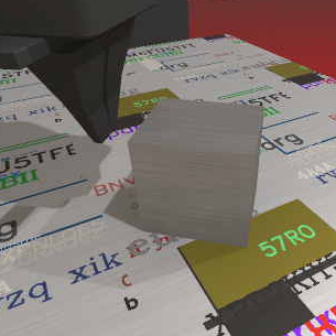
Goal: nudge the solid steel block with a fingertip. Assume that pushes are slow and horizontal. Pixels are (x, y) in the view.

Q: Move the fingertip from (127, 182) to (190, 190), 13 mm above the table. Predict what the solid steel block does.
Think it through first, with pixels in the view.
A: In the view, it goes mostly right.
The center of mass is at (202, 169). Projected to the push's height, it's at (203, 192).
The push's line passes through the center of mass.
Pushing right, through the center of mass, slides it with almost no turn.
Answer: It slides along with almost no turn.
